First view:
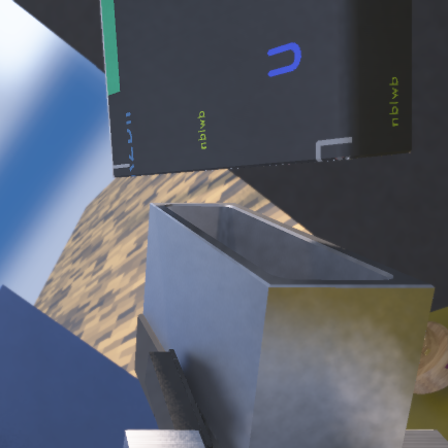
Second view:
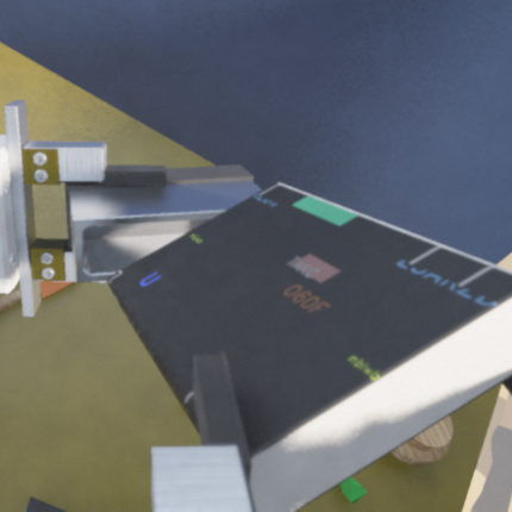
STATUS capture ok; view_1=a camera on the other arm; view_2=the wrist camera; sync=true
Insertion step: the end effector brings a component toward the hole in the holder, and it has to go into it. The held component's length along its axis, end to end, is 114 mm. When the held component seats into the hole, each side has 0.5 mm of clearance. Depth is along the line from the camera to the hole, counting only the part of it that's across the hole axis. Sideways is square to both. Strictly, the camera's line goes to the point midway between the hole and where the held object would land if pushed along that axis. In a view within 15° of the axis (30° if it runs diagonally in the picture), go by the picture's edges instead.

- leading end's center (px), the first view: (227, 168)
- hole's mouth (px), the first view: (246, 230)
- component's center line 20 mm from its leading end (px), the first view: (224, 87)
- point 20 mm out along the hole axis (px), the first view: (255, 148)
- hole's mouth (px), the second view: (178, 245)
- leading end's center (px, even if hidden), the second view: (202, 249)
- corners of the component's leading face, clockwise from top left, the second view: (105, 279), (278, 181), (294, 222), (127, 318)
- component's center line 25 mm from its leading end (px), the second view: (228, 270)
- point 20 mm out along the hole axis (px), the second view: (189, 265)
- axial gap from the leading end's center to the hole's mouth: 15 mm
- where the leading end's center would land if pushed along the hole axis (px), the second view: (194, 235)
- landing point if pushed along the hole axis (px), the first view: (222, 225)

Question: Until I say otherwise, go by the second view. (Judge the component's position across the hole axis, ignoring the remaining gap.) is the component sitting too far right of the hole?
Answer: yes

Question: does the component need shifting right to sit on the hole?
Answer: no

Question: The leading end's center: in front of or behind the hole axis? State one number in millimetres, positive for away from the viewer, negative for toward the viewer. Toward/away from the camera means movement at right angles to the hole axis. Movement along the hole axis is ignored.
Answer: 0

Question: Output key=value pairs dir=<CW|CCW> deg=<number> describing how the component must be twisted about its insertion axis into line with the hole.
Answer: dir=CW deg=24.1

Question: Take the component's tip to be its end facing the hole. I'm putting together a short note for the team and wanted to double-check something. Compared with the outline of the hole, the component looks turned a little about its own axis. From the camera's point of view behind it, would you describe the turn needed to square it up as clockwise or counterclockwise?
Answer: Clockwise

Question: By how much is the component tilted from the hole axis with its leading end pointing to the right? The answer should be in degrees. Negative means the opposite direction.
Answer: -8.8

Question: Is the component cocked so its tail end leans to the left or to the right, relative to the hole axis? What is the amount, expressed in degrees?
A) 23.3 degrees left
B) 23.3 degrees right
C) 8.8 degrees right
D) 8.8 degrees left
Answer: C

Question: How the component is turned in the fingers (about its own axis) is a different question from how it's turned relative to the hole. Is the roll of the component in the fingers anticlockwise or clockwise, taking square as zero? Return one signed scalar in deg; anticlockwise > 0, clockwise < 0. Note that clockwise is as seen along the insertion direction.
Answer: +25.4

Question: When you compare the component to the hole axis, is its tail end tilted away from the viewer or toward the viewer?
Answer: toward

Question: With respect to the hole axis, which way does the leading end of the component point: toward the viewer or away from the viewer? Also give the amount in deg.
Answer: 1.5 degrees away

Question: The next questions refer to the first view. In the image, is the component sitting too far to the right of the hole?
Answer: No

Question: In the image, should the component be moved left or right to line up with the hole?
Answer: Right
